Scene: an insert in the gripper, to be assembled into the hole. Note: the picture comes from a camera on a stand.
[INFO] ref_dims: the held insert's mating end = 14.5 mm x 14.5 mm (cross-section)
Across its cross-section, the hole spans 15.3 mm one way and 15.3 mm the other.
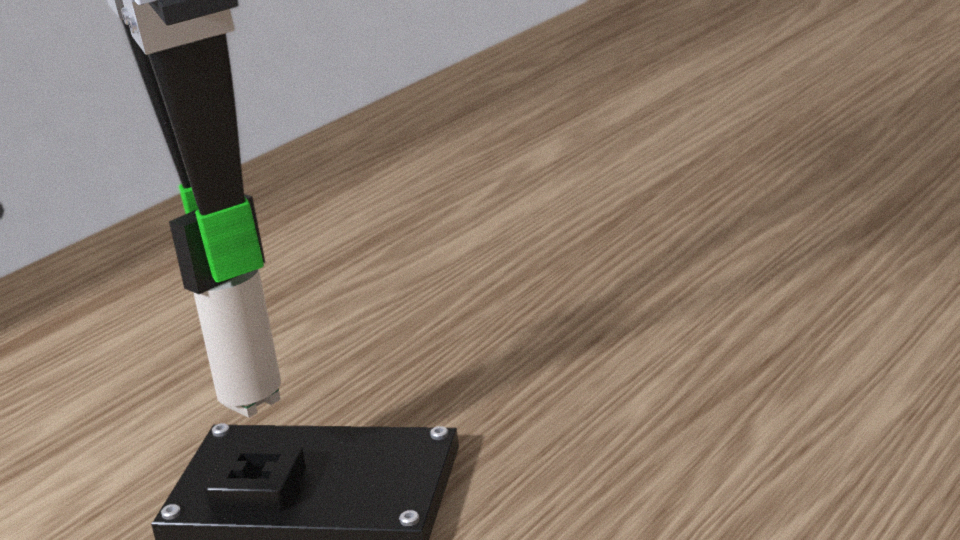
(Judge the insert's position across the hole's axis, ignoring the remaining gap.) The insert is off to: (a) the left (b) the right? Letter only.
b

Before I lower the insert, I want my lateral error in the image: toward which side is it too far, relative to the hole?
The right.

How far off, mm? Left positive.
-3.7 mm

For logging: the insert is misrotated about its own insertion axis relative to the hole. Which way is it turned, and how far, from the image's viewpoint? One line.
clockwise 33 degrees

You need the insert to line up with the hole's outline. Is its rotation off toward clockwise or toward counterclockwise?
It's off toward clockwise.

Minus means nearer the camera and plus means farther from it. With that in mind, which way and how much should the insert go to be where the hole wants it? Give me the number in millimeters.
-10.7 mm

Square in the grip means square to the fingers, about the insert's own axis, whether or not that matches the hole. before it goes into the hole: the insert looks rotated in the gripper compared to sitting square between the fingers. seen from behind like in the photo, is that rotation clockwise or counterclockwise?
counterclockwise
